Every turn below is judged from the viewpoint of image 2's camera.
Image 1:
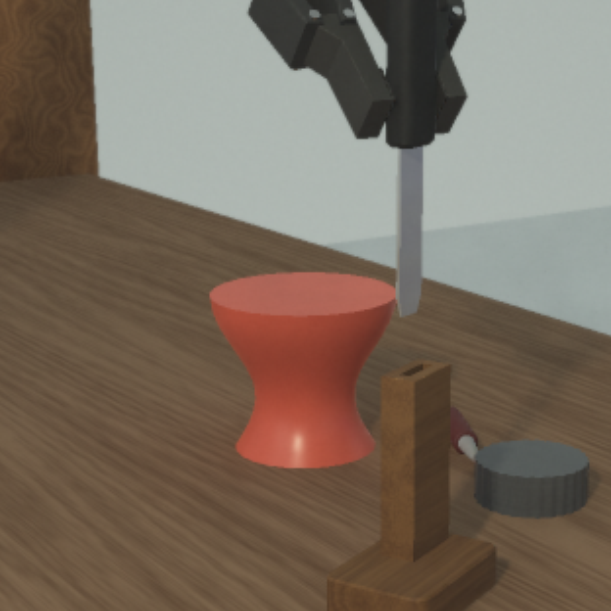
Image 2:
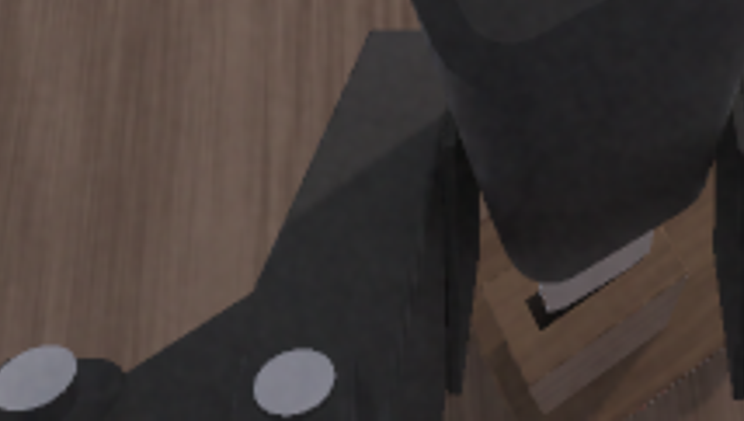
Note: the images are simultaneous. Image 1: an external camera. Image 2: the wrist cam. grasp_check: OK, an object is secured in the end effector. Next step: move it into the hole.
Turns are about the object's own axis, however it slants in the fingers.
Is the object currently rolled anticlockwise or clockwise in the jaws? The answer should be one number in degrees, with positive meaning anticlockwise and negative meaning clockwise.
+28

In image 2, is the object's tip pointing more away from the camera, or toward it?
Away
